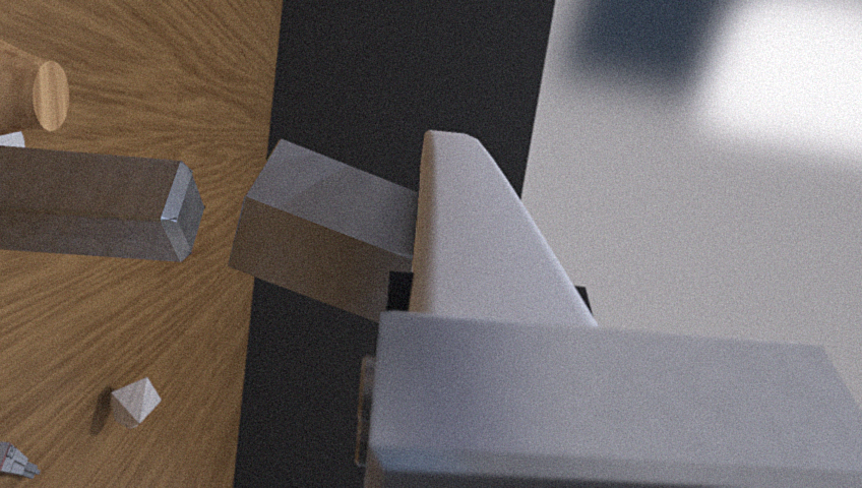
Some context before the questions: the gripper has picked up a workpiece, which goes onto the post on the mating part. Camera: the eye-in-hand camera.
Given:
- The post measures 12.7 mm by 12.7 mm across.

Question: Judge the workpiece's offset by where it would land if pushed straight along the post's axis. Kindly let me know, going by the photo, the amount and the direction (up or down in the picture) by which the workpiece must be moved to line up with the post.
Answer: Down, 2.0 mm
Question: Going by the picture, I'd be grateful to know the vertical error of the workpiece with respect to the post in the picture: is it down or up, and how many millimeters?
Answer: Up, 2.0 mm
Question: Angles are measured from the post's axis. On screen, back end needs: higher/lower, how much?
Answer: Higher, 17°
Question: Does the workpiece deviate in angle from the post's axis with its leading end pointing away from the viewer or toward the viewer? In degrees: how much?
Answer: 2 degrees away
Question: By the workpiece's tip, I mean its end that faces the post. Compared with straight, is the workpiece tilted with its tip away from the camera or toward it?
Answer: It's tilted with its tip away from the camera.
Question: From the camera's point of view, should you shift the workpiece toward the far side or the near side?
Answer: The near side
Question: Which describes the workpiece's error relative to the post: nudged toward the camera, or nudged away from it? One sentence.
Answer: It's nudged away from the camera.
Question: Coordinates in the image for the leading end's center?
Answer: [261, 206]
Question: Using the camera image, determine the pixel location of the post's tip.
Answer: [191, 213]
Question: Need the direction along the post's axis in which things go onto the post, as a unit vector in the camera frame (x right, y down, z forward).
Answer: [-0.99, -0.07, -0.09]
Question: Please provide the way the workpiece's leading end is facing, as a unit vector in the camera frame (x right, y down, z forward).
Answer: [-0.93, -0.36, -0.07]
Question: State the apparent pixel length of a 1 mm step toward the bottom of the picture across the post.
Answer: 6.0
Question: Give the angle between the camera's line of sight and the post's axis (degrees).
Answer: 72
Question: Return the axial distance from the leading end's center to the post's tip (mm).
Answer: 11.1
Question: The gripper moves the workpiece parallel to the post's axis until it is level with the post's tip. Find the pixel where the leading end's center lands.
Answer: [195, 201]
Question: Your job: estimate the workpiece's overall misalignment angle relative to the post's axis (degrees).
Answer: 17
